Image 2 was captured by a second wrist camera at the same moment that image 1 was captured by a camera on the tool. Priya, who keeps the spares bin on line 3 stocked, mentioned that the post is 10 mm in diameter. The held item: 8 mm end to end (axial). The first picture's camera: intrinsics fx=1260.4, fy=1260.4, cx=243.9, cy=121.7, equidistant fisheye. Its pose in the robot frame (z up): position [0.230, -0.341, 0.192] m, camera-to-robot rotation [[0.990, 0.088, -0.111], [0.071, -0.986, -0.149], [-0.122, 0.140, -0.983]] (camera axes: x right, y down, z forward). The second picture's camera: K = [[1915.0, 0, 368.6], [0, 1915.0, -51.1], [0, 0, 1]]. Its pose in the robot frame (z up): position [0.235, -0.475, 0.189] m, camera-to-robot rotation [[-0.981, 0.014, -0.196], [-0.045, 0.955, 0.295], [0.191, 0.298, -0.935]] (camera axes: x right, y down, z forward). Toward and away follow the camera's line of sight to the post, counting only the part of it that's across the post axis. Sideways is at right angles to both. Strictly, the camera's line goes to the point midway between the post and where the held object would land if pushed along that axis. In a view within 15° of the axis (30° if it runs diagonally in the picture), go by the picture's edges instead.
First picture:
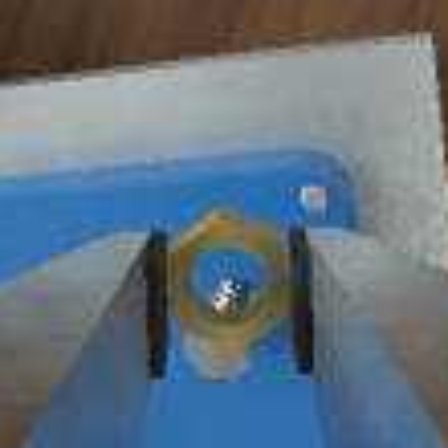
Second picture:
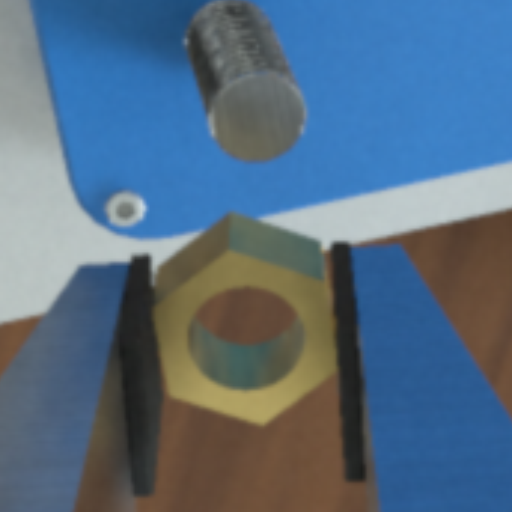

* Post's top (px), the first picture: [216, 351]
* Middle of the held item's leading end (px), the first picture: [228, 270]
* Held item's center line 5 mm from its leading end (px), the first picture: [228, 279]
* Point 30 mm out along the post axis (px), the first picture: [182, 425]
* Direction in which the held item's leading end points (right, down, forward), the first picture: [-0.02, -0.14, 0.99]
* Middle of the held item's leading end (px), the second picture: [246, 295]
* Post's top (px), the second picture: [258, 119]
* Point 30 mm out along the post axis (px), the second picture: [307, 254]
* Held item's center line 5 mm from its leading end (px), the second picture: [246, 320]
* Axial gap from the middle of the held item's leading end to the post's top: 8.3 mm
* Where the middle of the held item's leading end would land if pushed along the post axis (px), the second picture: [236, 256]
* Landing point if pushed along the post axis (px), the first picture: [236, 256]

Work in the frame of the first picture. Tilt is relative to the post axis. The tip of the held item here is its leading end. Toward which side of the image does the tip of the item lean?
Left

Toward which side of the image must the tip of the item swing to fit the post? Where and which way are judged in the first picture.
Right

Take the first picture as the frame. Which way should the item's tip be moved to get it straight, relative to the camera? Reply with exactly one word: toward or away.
toward

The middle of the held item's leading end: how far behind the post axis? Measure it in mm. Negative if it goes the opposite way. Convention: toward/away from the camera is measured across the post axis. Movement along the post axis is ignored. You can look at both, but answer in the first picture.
-14.6
